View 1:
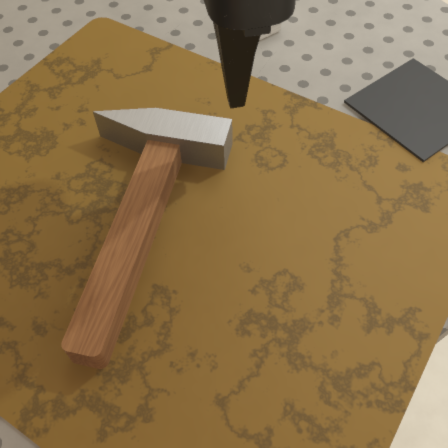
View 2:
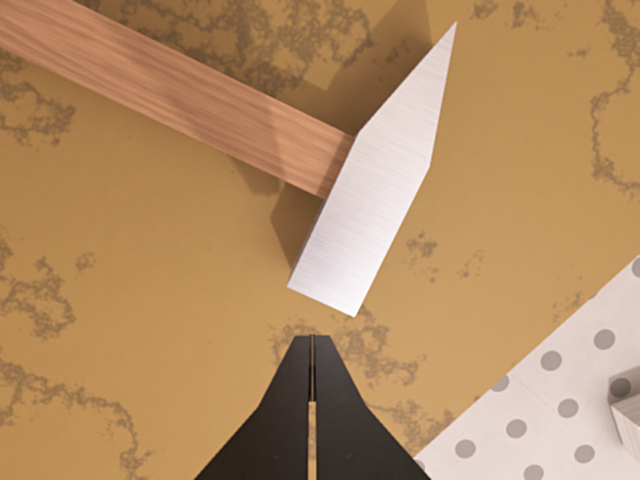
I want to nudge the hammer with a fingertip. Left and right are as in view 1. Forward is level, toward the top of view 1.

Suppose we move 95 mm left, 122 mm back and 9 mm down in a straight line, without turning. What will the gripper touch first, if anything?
Nothing
